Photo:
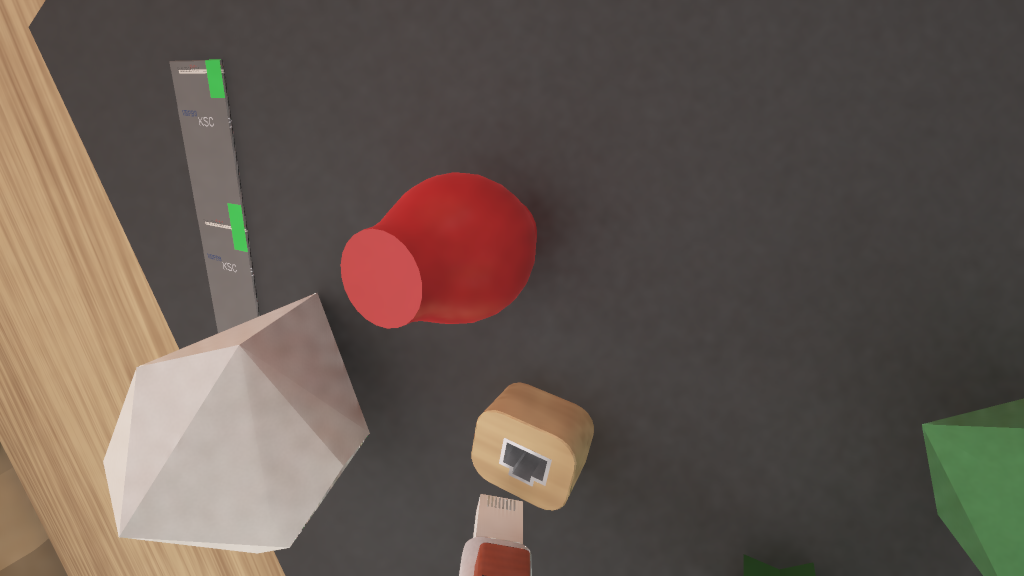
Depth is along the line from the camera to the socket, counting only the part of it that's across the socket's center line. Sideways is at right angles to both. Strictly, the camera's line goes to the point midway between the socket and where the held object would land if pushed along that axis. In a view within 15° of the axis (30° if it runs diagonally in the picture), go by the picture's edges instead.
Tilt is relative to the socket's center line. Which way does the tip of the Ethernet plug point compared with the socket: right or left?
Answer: Left

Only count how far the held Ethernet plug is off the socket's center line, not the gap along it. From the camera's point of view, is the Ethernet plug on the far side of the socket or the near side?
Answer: The far side

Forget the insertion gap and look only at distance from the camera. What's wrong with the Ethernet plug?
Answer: Too far from the camera.

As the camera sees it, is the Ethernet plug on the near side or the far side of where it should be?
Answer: the far side
